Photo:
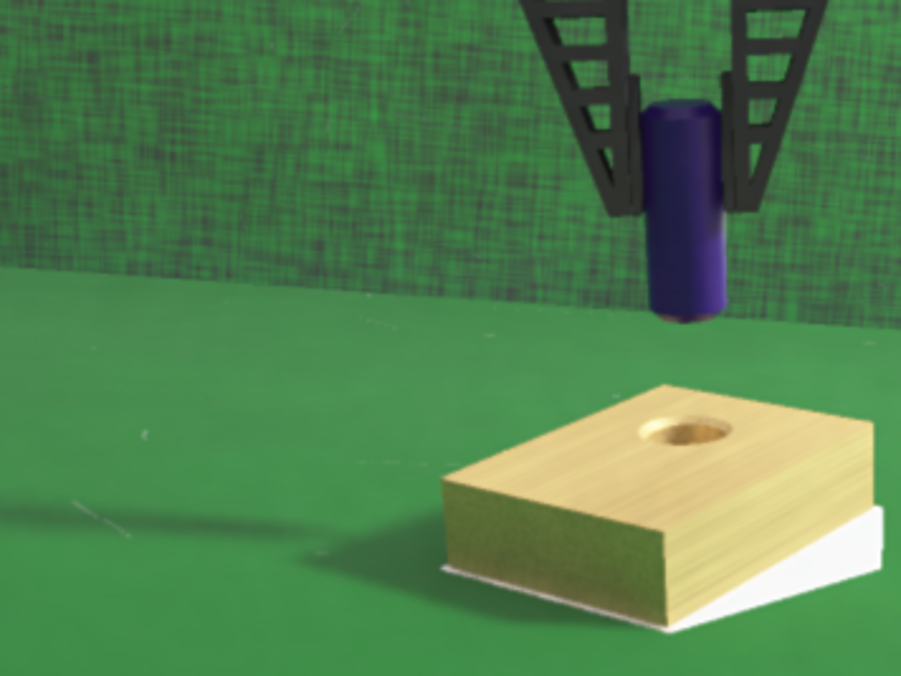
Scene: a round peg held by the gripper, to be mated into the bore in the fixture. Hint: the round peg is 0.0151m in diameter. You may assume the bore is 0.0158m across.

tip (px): (688, 315)
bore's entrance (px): (685, 430)
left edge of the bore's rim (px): (645, 431)
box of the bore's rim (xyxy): [645, 417, 726, 442]
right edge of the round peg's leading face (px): (717, 314)
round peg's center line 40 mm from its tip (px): (680, 103)
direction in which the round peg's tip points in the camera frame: [0.04, 0.93, 0.36]
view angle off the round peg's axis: 75°
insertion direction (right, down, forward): [0.04, 0.93, 0.36]
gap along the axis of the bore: 22.6 mm
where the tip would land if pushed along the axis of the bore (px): (692, 427)
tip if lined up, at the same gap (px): (681, 317)
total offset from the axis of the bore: 1.8 mm
